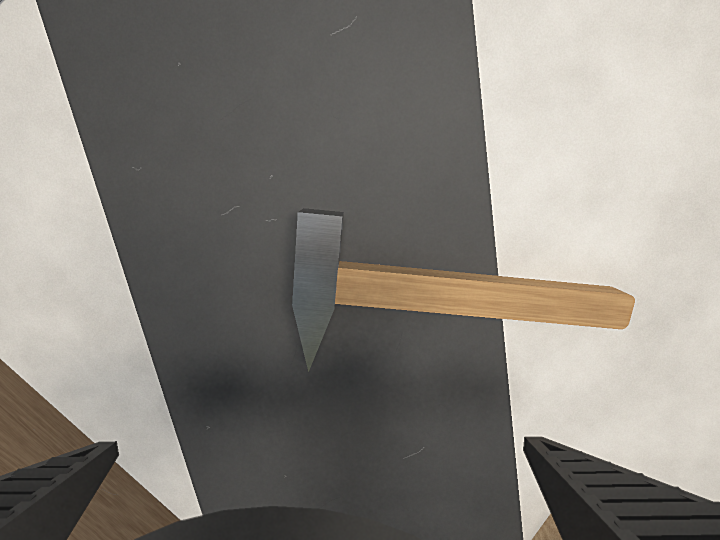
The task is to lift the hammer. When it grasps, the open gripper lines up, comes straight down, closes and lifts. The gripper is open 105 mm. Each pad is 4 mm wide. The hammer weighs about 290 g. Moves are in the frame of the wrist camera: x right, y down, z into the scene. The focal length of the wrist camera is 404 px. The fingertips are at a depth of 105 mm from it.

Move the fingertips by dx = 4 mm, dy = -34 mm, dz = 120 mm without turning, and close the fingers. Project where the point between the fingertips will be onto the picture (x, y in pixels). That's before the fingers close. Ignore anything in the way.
(348, 291)

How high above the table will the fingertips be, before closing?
9 mm

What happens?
A finger hits the hammer on the way in.

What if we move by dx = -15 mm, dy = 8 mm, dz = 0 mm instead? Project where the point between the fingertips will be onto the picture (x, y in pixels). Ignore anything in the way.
(263, 478)

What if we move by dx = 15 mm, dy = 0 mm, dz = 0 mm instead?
(377, 445)
